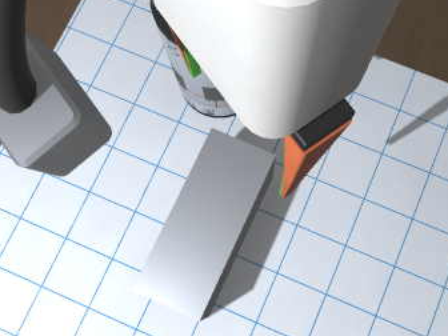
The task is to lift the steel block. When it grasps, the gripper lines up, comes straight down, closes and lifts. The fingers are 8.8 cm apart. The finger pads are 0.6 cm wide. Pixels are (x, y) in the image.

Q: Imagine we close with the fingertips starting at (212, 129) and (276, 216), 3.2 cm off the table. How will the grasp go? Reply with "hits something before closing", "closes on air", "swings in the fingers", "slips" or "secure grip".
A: slips
